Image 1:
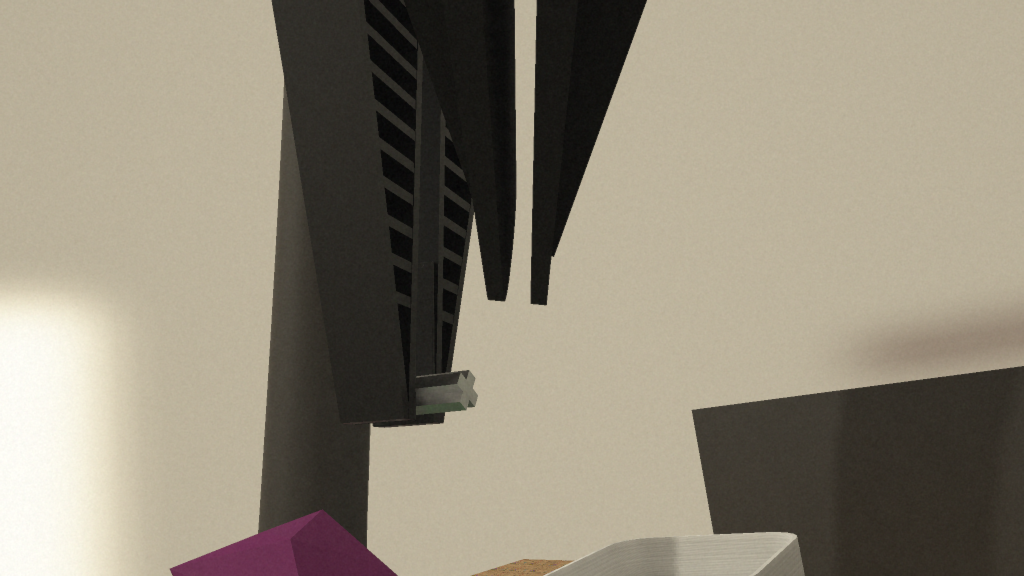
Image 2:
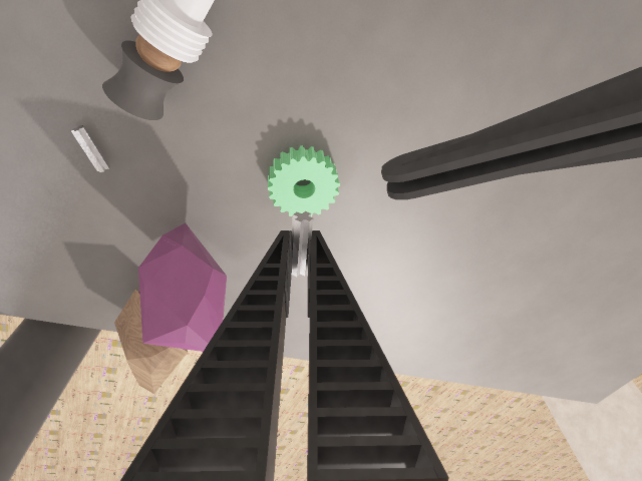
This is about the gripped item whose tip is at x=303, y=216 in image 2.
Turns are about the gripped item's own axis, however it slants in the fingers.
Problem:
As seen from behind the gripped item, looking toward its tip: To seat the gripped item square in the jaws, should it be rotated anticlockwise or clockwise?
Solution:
clockwise
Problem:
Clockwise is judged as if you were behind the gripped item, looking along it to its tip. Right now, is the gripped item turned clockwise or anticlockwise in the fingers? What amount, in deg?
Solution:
anticlockwise, 31 degrees
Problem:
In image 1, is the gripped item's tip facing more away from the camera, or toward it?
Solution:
toward
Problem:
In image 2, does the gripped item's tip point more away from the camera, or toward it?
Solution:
toward
